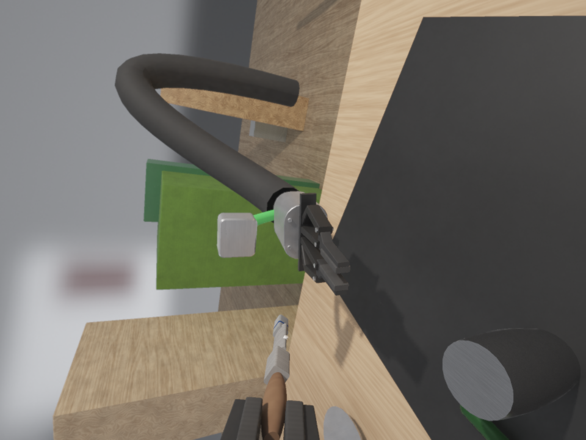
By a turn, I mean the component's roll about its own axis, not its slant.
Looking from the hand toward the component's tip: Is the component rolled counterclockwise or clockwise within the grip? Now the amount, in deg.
29° clockwise
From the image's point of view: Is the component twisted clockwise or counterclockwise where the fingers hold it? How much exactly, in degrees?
29° clockwise
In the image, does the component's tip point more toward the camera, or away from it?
away
